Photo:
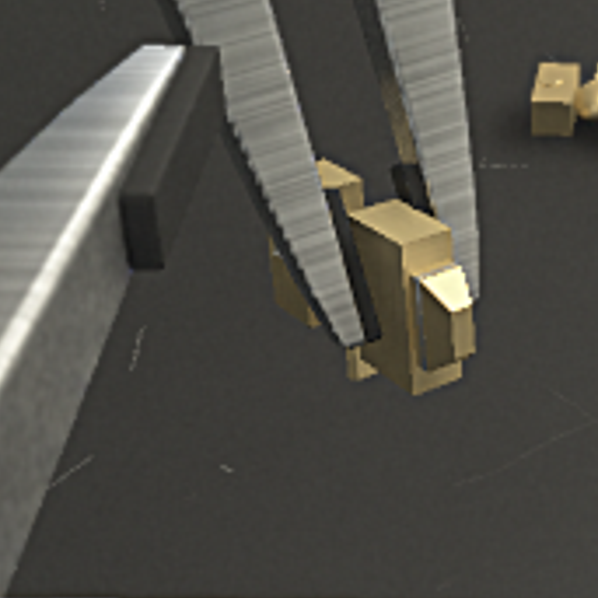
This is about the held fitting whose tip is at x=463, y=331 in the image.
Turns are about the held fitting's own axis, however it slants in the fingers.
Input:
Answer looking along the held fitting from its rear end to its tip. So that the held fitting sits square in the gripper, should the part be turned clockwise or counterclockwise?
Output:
clockwise
